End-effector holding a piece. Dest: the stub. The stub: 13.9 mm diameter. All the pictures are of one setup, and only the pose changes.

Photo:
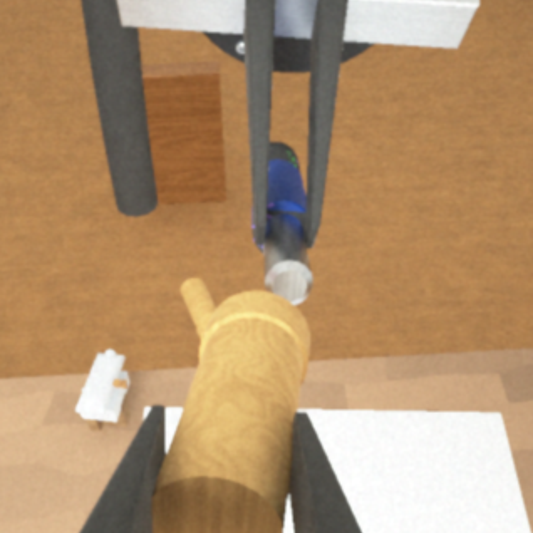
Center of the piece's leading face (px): (258, 338)
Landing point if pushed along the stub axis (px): (257, 288)
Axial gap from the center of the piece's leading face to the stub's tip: 30 mm

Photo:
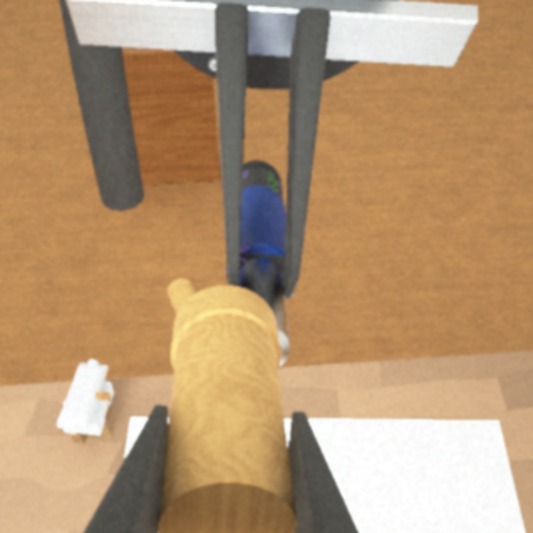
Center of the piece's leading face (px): (225, 332)
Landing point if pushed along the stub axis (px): (225, 330)
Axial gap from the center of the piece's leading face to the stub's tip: 1 mm

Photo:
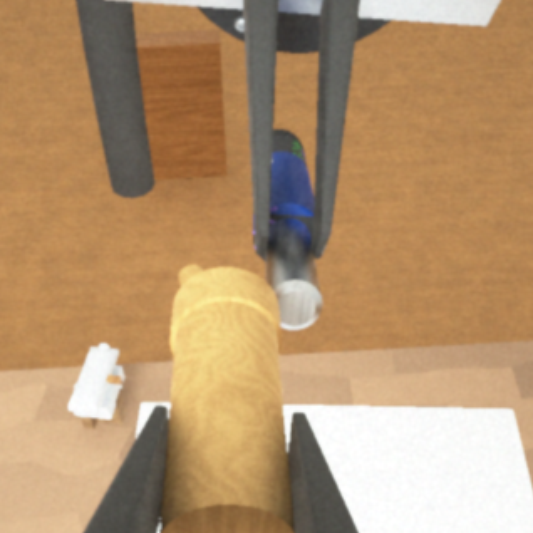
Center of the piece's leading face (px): (226, 312)
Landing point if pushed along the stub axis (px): (226, 304)
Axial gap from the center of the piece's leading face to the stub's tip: 4 mm

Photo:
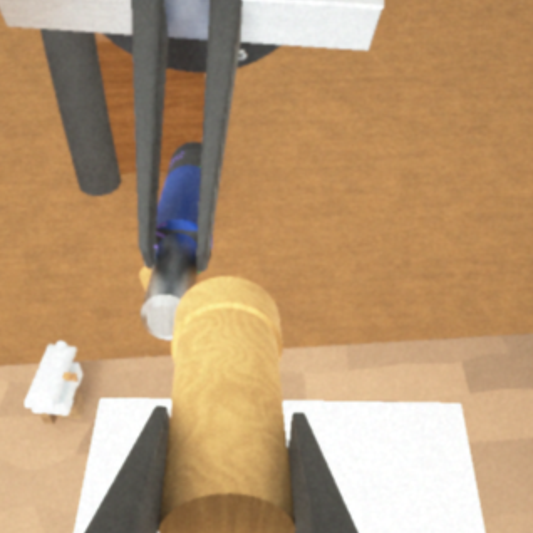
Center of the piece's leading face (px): (227, 322)
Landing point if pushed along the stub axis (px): (228, 295)
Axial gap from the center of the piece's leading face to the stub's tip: 14 mm

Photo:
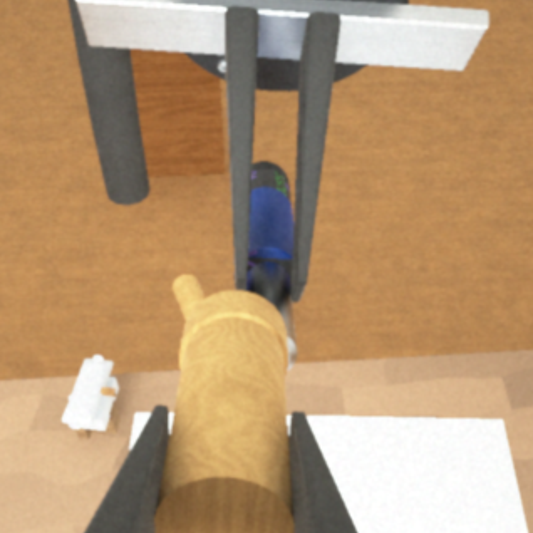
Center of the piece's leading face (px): (235, 337)
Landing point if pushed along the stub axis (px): (235, 335)
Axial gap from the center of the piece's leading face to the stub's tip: 1 mm

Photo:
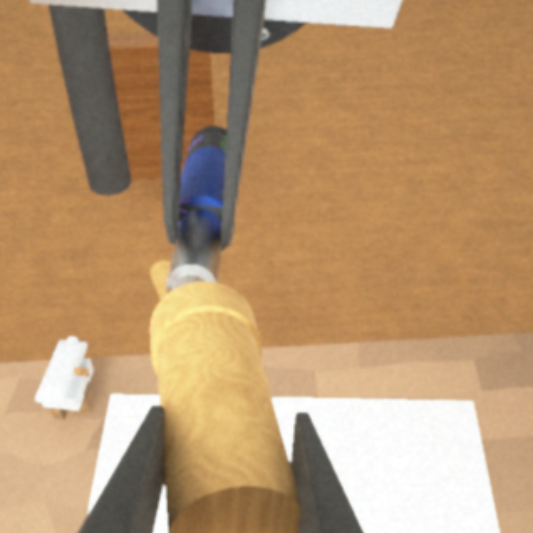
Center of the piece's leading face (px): (202, 327)
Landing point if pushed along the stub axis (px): (206, 295)
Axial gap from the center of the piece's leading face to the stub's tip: 17 mm

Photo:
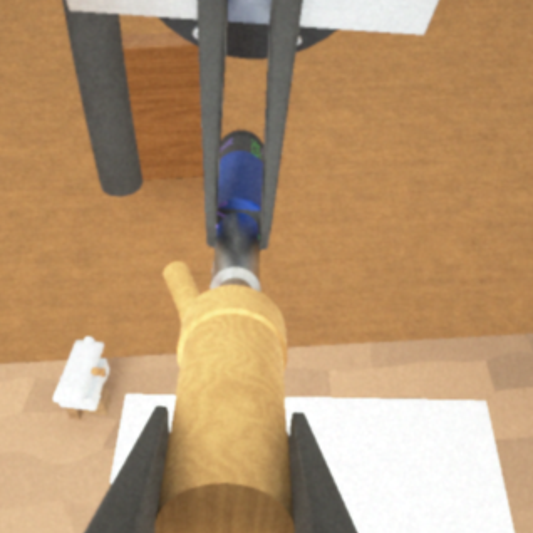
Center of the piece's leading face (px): (233, 331)
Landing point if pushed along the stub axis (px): (235, 294)
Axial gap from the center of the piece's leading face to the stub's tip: 20 mm

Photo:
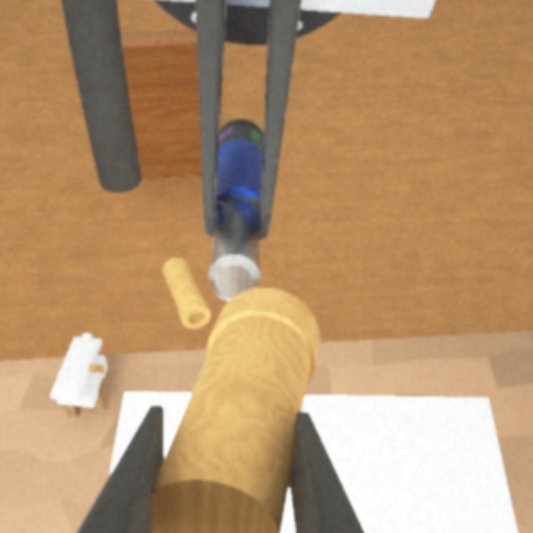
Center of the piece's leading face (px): (267, 334)
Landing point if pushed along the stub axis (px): (266, 301)
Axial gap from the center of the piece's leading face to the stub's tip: 18 mm
